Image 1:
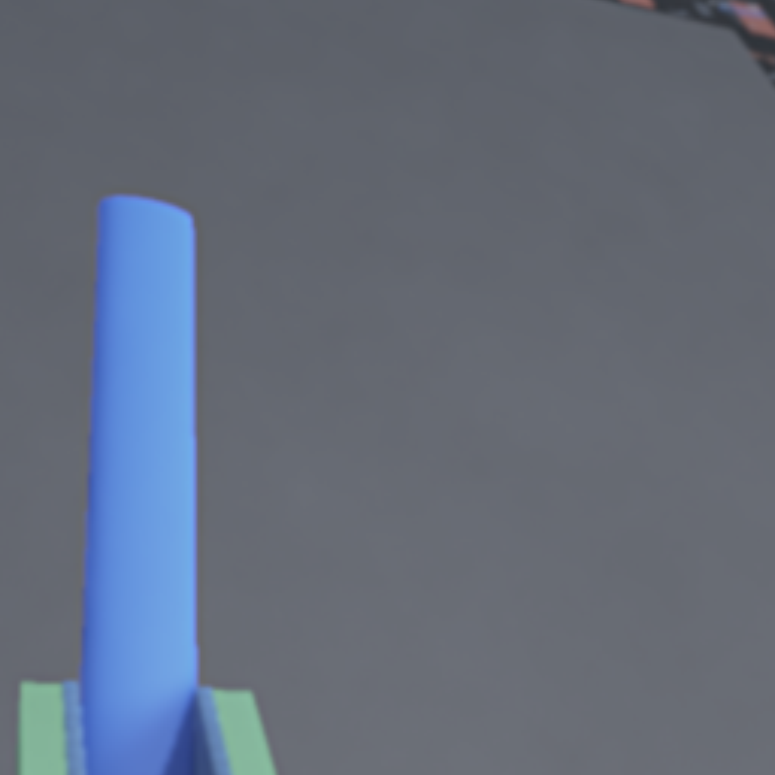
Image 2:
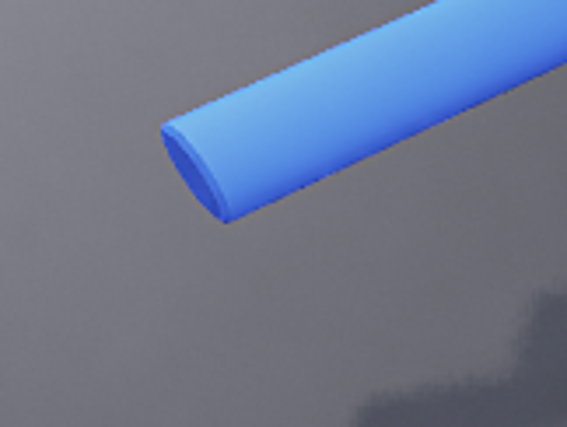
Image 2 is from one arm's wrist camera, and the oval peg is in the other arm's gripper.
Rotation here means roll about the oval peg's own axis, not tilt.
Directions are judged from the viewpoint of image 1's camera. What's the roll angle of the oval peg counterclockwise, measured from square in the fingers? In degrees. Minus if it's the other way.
-10
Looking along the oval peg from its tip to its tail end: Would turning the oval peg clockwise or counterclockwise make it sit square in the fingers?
Clockwise
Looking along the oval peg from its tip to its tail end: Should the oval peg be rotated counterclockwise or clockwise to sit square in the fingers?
Clockwise
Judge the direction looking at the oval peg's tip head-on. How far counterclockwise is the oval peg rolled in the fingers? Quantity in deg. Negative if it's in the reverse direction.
10
